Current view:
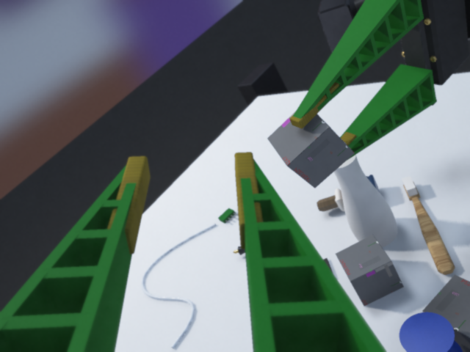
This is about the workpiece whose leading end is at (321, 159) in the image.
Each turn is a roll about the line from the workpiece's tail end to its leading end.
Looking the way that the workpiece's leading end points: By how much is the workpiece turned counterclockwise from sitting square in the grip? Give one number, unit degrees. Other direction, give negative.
-17
